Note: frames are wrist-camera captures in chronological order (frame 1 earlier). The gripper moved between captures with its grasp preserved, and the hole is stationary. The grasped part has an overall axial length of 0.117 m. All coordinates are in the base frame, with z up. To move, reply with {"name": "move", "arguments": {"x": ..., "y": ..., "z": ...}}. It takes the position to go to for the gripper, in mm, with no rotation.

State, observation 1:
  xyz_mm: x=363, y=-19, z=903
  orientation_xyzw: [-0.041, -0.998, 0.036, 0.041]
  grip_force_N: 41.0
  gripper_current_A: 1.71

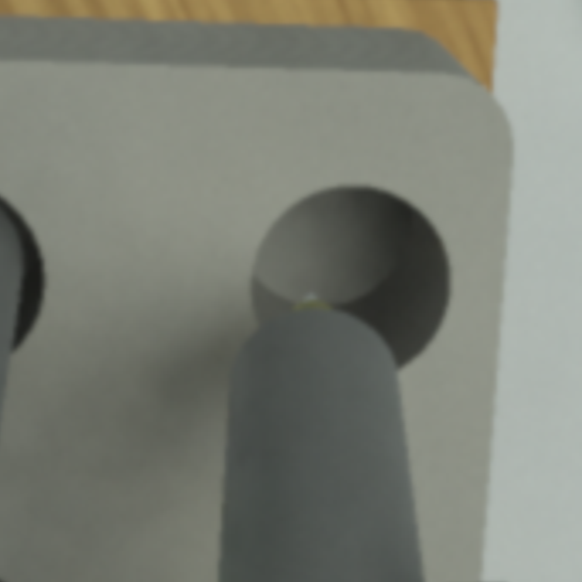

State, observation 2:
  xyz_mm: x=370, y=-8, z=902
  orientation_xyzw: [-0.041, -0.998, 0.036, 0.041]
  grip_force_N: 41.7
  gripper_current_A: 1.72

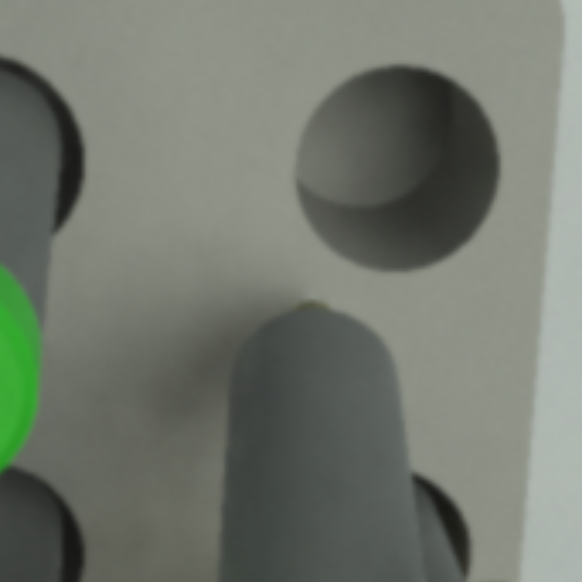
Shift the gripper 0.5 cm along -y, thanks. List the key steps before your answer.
Now at x=370, y=-8, z=902
Move by x=0, y=-5, z=0
x: 370 + 0 = 370
y: -8 - 5 = -13
z: 902 + 0 = 902
Answer: {"name": "move", "arguments": {"x": 370, "y": -13, "z": 902}}

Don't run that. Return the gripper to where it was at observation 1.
{"name": "move", "arguments": {"x": 363, "y": -19, "z": 903}}
